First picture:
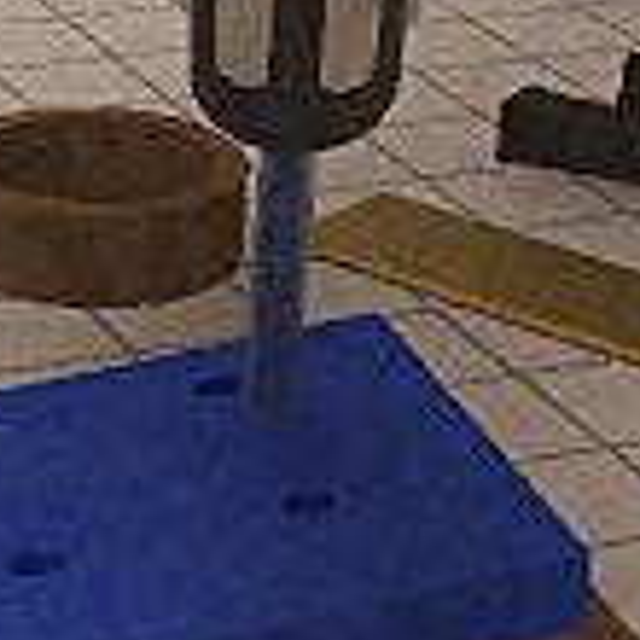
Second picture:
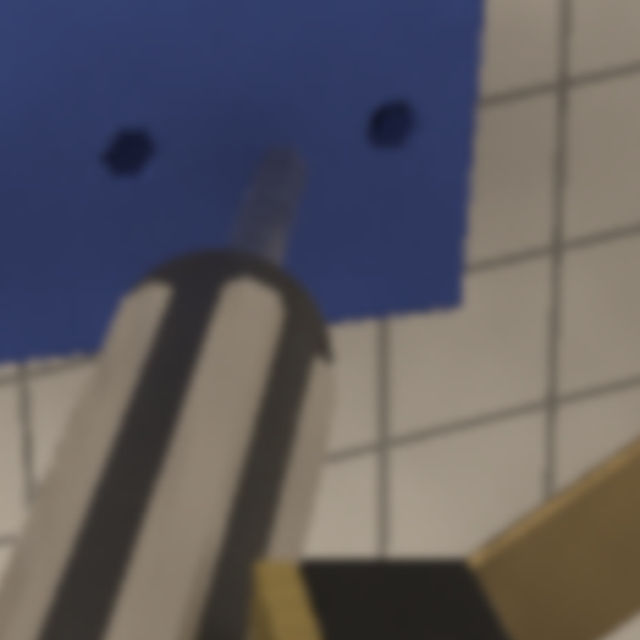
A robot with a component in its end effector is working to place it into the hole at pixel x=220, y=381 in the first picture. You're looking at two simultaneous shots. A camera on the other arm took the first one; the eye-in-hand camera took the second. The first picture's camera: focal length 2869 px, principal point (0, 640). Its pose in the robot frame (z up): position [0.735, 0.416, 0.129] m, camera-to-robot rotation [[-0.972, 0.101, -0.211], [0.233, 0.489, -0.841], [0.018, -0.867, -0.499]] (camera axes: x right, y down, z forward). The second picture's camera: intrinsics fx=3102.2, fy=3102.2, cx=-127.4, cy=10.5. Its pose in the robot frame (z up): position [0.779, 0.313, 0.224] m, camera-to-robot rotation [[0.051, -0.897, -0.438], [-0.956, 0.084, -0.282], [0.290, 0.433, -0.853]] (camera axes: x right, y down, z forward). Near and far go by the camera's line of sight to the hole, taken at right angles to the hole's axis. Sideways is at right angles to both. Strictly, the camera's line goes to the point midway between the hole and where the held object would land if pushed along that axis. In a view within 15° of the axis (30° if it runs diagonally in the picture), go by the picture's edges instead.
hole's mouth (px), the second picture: (393, 128)
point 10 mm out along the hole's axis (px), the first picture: (212, 274)
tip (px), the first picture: (270, 399)
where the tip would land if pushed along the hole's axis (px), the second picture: (264, 153)
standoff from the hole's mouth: 3.4 mm
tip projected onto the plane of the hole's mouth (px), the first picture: (273, 435)

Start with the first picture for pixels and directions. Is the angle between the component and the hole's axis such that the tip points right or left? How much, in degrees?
left, 4 degrees
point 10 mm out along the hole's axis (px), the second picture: (450, 172)
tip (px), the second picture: (281, 168)

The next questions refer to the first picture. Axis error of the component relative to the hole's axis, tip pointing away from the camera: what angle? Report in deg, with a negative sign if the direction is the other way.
30

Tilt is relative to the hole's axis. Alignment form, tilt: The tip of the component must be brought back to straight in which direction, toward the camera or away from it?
The tip must be brought back 30° toward the camera.
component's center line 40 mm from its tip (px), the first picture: (293, 83)

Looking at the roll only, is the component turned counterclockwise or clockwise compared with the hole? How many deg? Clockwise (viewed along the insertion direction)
Can't tell exactly from this view: somewhere between 14 degrees clockwise and 15 degrees counterclockwise. A closer look or another angle would help.
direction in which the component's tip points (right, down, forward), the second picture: [0.22, -0.25, 0.94]

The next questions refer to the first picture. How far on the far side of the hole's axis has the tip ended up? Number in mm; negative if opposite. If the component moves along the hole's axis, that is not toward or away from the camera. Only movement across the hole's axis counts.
-10.6
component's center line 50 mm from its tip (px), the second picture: (207, 399)
